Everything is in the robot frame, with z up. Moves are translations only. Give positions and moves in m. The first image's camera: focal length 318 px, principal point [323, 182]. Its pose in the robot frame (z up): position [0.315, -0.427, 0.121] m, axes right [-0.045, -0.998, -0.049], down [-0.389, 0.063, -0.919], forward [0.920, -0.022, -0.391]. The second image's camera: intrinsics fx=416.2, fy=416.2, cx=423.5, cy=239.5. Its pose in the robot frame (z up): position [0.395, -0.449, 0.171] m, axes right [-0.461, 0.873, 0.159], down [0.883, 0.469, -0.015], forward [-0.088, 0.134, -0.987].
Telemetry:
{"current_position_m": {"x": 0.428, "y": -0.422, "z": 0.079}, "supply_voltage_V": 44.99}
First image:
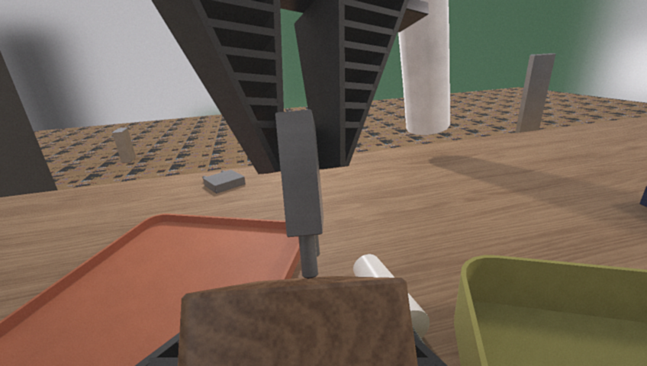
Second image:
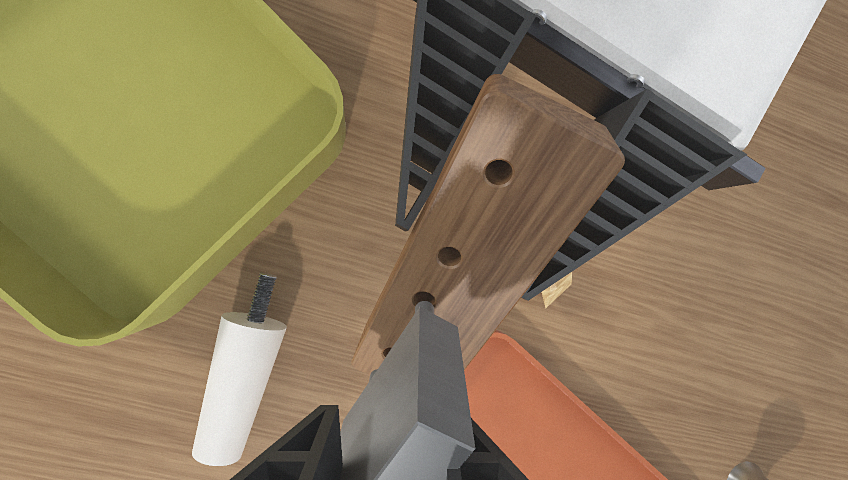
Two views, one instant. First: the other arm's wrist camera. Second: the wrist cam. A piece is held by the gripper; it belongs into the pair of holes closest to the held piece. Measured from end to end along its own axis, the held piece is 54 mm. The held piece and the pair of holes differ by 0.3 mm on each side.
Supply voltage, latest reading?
44.99 V
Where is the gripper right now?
{"x": 0.428, "y": -0.422, "z": 0.079}
